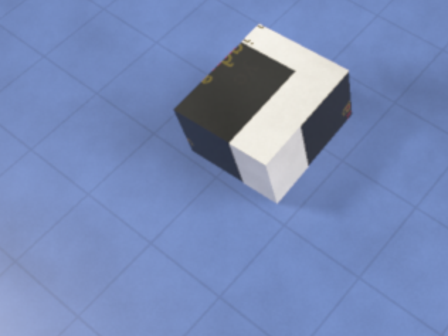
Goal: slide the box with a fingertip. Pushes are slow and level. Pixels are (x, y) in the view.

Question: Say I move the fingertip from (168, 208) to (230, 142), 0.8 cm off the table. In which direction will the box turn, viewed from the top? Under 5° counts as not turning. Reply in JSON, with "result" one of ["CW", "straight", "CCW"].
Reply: {"result": "CW"}
